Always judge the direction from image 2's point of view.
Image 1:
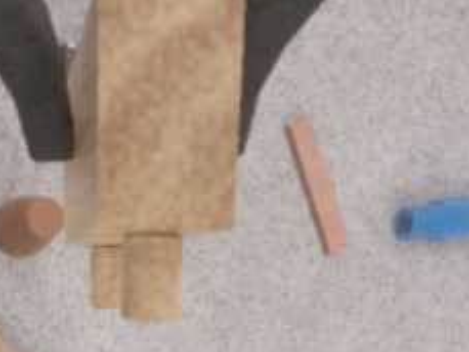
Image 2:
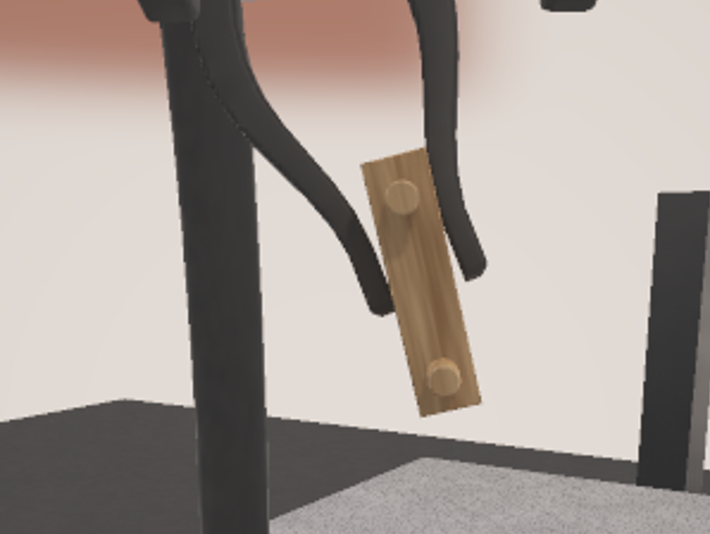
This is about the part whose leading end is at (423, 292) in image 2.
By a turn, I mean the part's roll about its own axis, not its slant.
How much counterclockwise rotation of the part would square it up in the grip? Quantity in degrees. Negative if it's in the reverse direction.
8
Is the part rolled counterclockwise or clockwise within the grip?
Clockwise
